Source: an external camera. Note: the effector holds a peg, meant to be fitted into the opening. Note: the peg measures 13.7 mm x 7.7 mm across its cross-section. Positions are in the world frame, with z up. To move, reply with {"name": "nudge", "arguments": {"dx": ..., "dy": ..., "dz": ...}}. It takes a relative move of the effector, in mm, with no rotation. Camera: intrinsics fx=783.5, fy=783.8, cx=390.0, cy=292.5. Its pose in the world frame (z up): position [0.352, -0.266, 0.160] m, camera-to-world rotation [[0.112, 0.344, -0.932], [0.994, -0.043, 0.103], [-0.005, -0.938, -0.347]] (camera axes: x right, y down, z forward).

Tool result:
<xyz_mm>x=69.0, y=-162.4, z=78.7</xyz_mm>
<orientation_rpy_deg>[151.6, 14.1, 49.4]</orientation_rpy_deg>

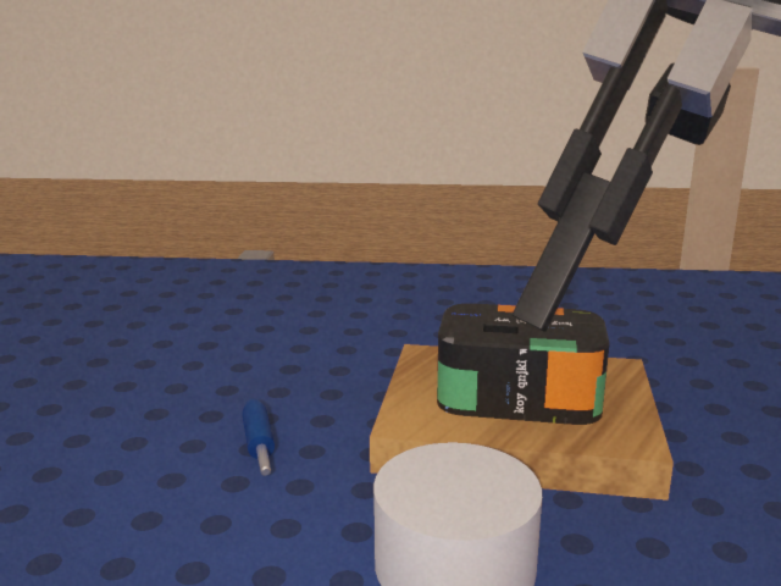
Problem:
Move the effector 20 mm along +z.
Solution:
{"name": "nudge", "arguments": {"dx": 0.0, "dy": 0.0, "dz": 20.0}}
